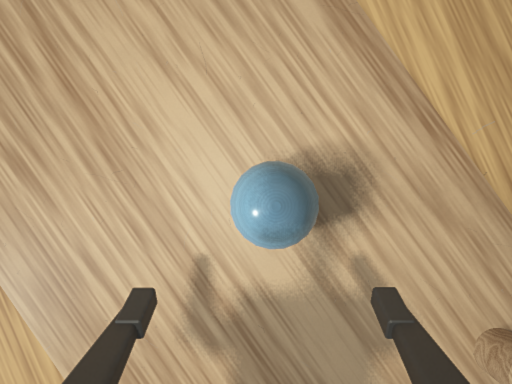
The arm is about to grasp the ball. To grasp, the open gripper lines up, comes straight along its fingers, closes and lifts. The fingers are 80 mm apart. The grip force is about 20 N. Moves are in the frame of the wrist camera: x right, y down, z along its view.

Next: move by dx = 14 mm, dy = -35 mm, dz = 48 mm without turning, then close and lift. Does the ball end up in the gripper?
Yes.

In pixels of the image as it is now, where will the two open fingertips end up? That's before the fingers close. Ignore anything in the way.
[211, 200] and [365, 199]

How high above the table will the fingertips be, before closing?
29 mm
